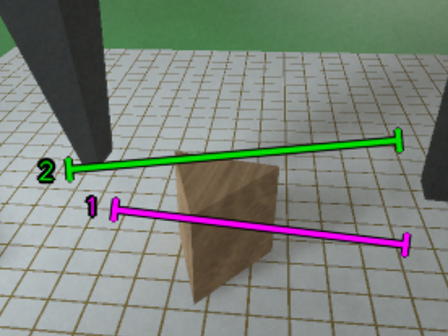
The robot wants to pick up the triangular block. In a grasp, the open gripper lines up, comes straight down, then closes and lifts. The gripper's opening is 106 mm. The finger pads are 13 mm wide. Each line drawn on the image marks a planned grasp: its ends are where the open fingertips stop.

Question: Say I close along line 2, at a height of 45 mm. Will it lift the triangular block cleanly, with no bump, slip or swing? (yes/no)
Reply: no
